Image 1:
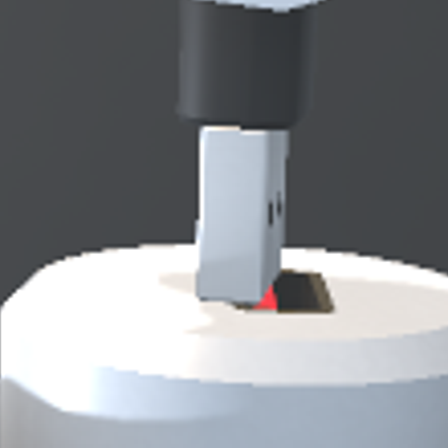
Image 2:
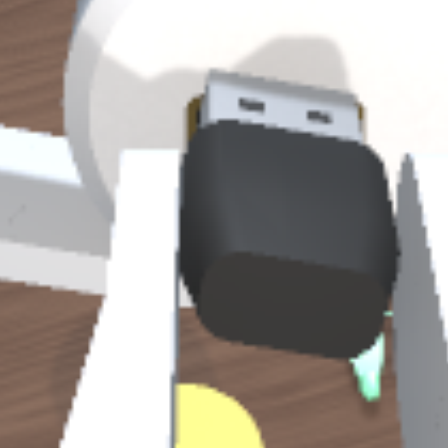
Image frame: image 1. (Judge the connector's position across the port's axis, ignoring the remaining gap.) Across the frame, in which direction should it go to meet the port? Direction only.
right
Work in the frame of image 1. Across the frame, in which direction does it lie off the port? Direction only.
left
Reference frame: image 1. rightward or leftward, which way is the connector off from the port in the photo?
leftward
